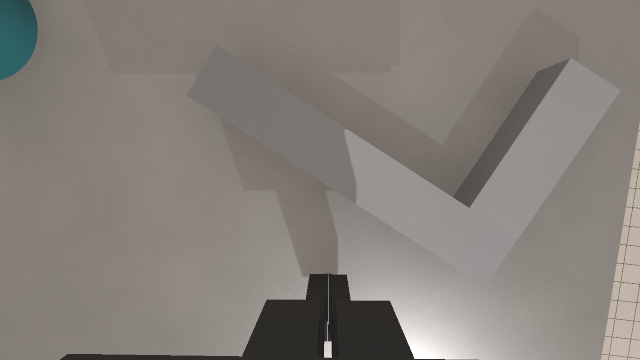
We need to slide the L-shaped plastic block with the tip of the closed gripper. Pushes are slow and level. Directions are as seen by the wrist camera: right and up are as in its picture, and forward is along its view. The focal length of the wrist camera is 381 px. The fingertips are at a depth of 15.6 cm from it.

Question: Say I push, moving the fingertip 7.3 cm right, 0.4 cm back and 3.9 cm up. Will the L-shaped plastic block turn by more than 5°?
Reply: Yes.

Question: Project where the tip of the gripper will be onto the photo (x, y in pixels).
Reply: (511, 200)

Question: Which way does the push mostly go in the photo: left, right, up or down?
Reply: right

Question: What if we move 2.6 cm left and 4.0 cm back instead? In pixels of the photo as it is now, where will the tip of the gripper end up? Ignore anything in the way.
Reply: (244, 333)

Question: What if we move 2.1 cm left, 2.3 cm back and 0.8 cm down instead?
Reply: (267, 338)

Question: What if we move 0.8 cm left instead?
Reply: (307, 294)

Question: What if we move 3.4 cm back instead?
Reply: (330, 326)
